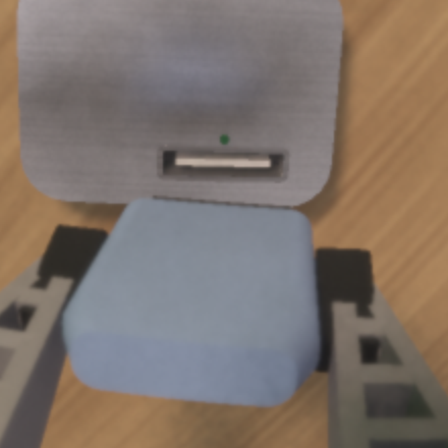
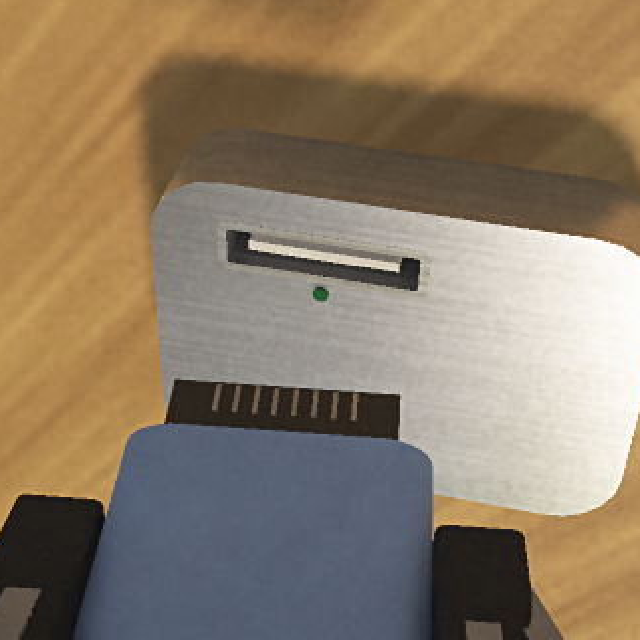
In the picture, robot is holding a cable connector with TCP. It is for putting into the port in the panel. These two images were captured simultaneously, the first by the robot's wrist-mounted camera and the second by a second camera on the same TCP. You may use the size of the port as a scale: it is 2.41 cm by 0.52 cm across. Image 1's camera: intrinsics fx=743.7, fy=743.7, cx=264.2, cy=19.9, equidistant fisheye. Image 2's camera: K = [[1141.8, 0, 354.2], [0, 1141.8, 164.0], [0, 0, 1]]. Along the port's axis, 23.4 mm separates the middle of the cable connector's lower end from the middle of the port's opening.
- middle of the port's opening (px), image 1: x=223, y=164
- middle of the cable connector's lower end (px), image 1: x=220, y=213
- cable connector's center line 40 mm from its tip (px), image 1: x=191, y=332
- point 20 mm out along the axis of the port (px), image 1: x=229, y=205
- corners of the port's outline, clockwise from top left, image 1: x=163, y=150, x=284, y=153, x=282, y=177, x=162, y=174
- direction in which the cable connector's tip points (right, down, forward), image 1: [0.03, -0.12, 0.99]
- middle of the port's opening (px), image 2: x=321, y=260
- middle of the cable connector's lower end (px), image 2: x=287, y=400
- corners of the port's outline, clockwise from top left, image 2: x=226, y=228, x=421, y=258, x=418, y=291, x=227, y=261
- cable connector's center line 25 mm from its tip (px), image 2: x=257, y=620
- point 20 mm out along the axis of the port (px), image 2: x=280, y=375
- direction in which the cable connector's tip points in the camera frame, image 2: [0.06, -0.61, 0.79]
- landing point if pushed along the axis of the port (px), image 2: x=334, y=262
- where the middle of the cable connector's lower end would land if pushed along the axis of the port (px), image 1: x=215, y=164
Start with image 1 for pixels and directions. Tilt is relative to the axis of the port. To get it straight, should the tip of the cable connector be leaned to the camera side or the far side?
Lean it 4° to the camera side.
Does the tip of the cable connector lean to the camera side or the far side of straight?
It leans to the far side, by 4°.
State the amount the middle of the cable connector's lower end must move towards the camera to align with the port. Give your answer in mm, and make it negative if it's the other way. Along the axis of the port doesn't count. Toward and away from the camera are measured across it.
-0.3
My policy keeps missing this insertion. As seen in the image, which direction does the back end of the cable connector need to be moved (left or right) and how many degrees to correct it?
Right, 7 degrees
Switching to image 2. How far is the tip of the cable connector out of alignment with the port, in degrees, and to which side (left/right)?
9 degrees, left
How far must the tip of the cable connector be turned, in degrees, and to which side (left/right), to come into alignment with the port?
9 degrees, right
